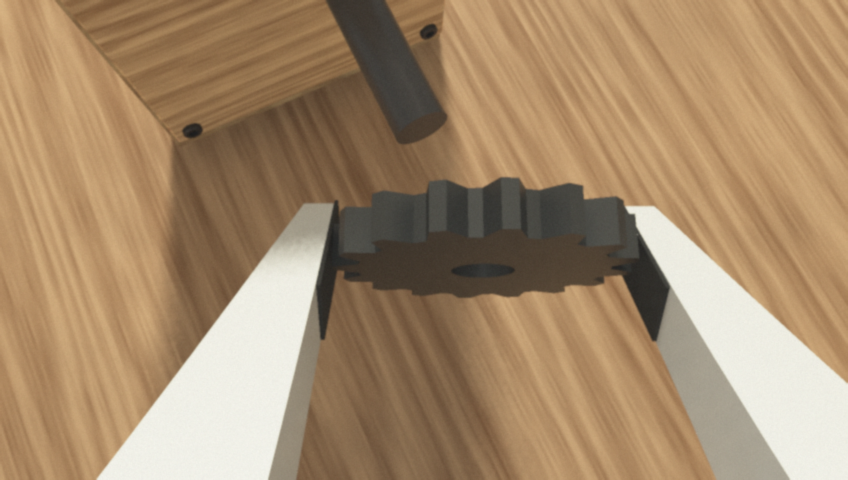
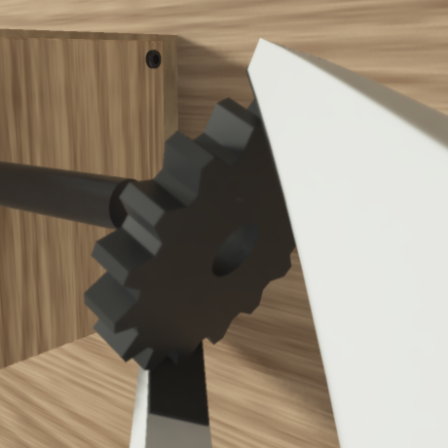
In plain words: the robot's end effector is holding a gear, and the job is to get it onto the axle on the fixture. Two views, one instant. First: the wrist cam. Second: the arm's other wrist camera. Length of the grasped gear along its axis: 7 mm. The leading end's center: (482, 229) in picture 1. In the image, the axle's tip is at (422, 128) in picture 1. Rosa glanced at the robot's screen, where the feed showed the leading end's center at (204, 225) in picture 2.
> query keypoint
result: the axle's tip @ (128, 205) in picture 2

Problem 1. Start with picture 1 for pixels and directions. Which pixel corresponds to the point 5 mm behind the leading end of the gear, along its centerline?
(482, 257)
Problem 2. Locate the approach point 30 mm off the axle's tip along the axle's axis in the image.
(495, 269)
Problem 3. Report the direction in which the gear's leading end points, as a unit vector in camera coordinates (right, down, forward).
[0.00, -0.96, 0.27]
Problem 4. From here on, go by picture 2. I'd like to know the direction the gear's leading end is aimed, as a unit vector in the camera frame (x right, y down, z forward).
[-0.66, -0.55, 0.51]
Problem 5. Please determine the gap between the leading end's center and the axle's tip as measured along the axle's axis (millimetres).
23.4
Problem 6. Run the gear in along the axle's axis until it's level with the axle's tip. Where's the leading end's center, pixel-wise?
(111, 208)
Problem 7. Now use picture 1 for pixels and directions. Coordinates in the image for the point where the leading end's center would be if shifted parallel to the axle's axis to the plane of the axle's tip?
(423, 117)
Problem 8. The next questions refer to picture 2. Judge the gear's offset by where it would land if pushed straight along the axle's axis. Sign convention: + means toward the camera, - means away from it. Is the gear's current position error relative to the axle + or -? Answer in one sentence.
The error is +.
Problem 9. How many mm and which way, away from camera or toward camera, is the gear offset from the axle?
4.6 mm toward the camera.
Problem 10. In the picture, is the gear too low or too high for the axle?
It's too low in the picture.
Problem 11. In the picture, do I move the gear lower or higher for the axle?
Move it higher in the picture.
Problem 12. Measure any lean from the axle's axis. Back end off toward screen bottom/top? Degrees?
Toward screen bottom, 25.1°
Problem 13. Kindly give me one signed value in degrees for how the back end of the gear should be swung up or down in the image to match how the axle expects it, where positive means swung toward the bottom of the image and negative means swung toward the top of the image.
-25.1°
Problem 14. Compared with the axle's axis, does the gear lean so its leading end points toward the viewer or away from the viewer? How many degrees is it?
7.1° toward
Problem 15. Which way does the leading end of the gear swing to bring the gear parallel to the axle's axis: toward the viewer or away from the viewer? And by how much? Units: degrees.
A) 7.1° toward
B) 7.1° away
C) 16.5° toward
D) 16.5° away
B
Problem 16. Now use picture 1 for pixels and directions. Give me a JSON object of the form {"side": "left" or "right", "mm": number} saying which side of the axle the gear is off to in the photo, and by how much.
{"side": "right", "mm": 1.1}
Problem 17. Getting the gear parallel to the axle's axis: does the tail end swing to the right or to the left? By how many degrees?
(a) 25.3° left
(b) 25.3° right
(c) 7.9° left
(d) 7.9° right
b
